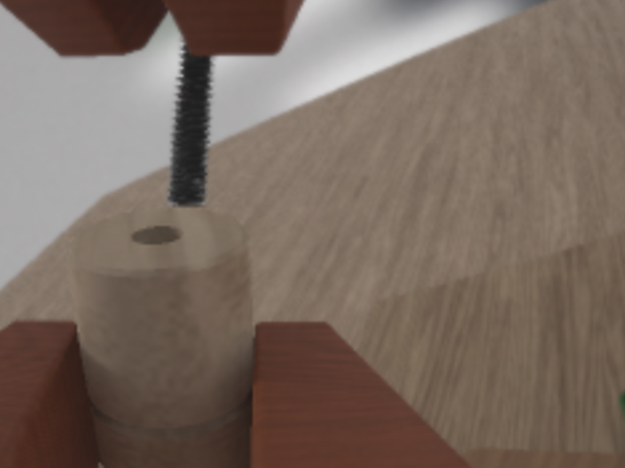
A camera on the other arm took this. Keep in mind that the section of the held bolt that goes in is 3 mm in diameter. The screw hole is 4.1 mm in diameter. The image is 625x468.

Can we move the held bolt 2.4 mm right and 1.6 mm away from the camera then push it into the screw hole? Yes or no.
No. That move goes the wrong way. Tilt the held bolt's tail end 7° left and 4° towards the camera, pivoting on its tip. Move the held bolt 2.4 mm left and 1.6 mm away from the camera. Then push it straight in.
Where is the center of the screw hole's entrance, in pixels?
(157,235)
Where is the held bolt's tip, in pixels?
(186,203)
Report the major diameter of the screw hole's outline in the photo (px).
52 px
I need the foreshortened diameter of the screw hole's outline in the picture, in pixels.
18 px
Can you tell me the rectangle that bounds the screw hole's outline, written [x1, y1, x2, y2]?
[131, 226, 183, 244]
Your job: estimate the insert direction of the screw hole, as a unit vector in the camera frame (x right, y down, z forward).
[0.02, 0.94, 0.33]
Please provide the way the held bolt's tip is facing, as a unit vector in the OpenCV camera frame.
[-0.09, 0.97, 0.24]
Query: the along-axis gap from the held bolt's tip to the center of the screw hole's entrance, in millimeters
2.9 mm
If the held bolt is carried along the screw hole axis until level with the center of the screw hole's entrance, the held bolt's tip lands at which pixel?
(188,240)
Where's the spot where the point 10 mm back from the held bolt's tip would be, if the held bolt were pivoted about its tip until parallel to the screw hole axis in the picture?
(178,67)
